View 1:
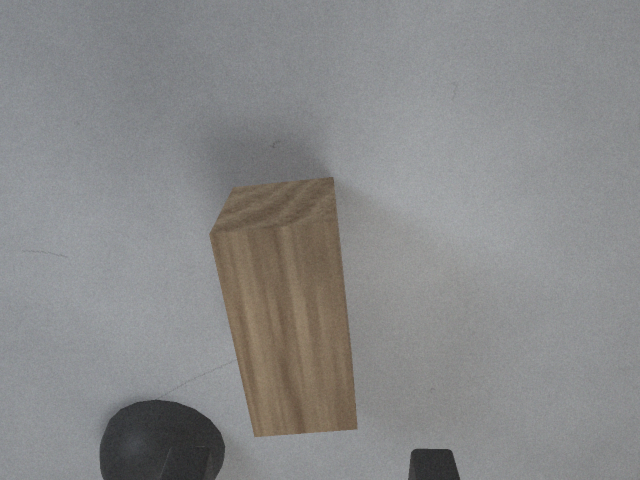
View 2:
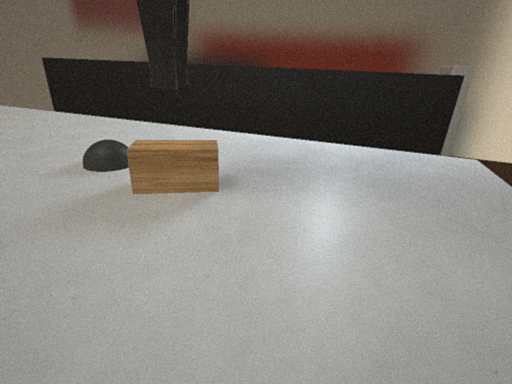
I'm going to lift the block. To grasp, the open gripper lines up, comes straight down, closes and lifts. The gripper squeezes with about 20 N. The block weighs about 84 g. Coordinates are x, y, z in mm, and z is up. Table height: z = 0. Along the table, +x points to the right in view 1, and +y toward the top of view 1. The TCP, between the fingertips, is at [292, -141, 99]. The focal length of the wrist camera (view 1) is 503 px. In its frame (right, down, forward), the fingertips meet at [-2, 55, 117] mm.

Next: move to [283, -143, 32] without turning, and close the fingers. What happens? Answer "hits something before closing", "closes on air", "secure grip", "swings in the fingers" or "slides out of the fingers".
secure grip
